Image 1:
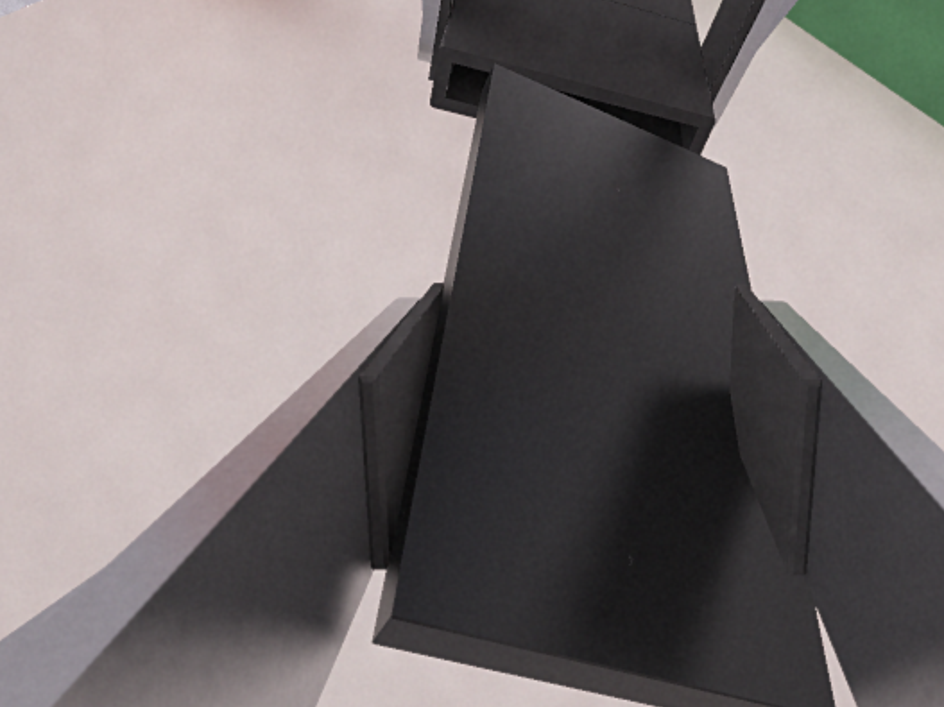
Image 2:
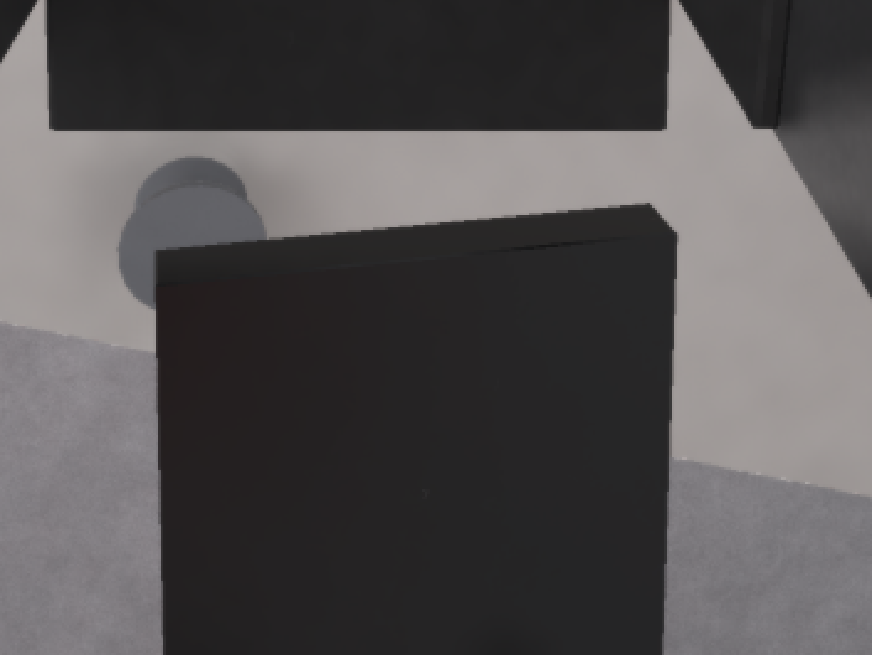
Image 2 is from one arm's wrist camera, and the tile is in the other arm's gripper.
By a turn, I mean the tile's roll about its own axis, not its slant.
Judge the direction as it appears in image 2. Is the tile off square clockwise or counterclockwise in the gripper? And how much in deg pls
Counterclockwise, 26°
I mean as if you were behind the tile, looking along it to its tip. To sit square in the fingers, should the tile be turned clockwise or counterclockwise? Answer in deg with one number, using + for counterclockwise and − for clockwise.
26
